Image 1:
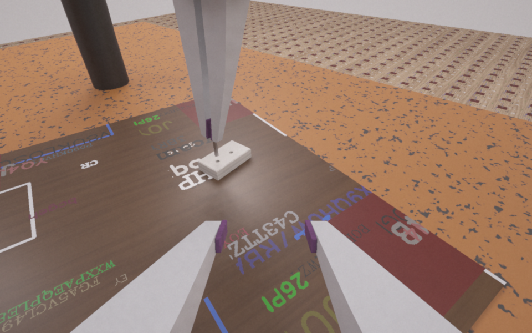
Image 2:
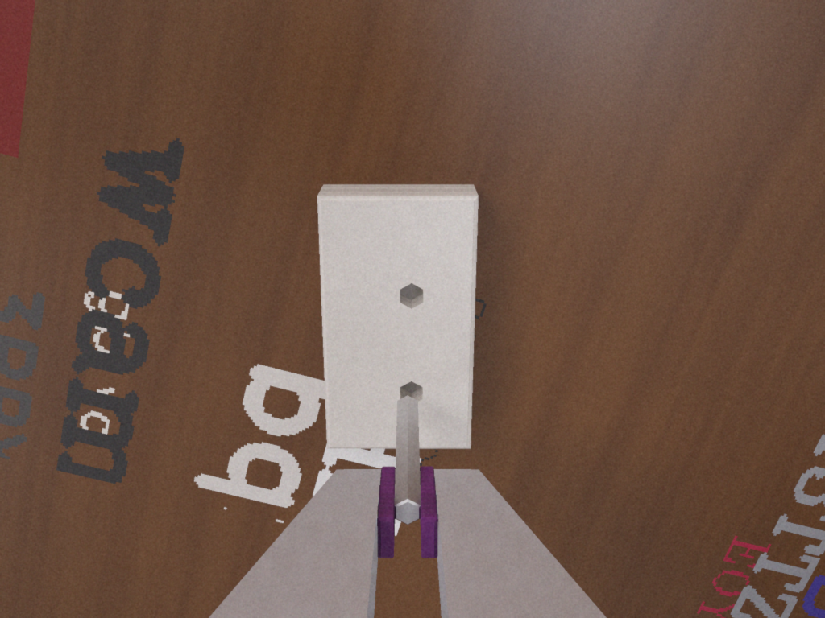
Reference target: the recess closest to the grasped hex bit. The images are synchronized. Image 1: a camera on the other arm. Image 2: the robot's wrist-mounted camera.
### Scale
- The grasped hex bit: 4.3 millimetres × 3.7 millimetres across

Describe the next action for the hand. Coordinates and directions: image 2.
Shift the grasped hex bit 0.7 mm right. Then push it straight in.
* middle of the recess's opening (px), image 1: (217, 161)
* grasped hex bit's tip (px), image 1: (216, 155)
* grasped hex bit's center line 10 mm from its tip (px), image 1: (215, 147)
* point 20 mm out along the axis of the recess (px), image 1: (215, 144)
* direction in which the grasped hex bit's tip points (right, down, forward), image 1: [0.01, 0.79, 0.61]
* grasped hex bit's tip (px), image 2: (407, 405)
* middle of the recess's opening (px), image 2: (411, 393)
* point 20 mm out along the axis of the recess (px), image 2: (412, 445)
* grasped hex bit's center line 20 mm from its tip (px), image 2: (407, 462)
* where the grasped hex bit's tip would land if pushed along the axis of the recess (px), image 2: (407, 390)
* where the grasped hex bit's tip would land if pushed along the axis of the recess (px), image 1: (217, 160)
